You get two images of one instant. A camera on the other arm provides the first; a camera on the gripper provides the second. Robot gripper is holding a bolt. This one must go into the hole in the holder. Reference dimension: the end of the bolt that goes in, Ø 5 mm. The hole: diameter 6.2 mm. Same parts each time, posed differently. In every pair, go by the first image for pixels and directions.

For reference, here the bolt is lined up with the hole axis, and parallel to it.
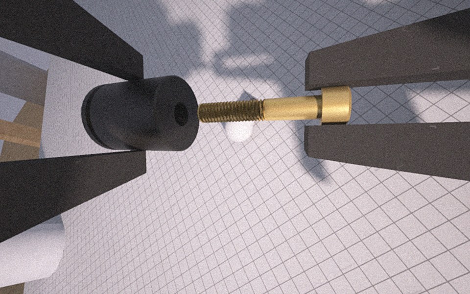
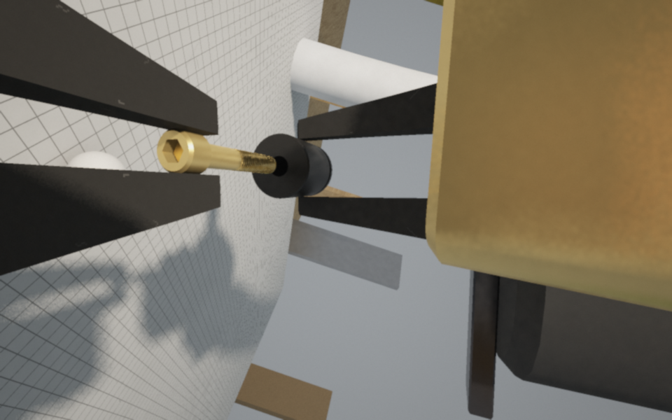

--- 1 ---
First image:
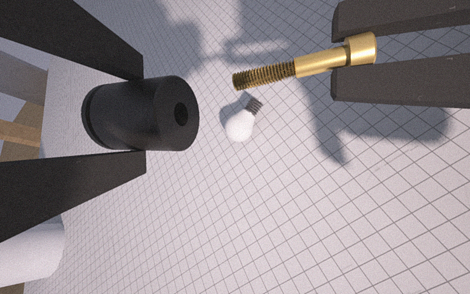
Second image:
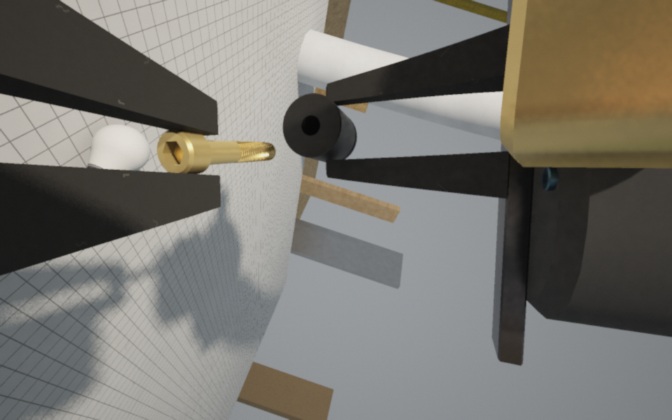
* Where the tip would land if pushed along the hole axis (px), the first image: (196, 86)
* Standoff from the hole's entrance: 12 mm

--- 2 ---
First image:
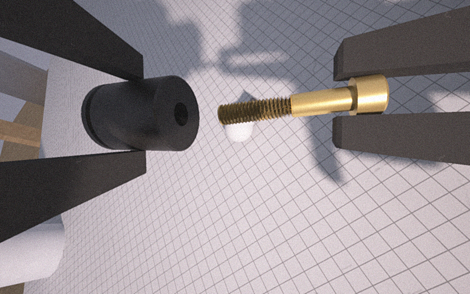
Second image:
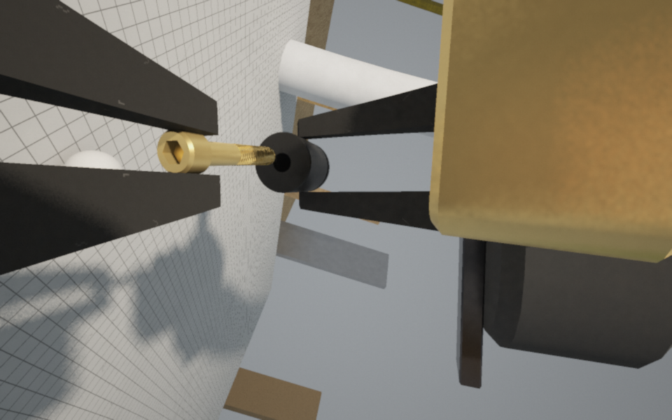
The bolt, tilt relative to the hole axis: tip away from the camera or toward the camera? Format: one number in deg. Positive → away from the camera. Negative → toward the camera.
-3
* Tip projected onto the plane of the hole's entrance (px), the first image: (179, 117)
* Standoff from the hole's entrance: 12 mm

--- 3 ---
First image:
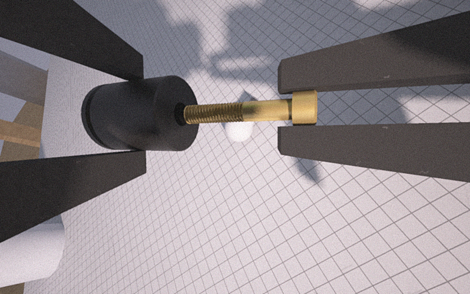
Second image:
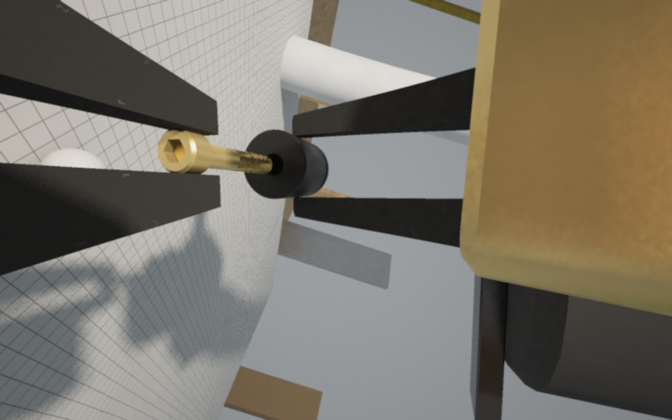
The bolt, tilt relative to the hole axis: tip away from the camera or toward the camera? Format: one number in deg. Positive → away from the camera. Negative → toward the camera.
+1
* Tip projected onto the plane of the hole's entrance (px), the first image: (186, 114)
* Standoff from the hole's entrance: 1 mm
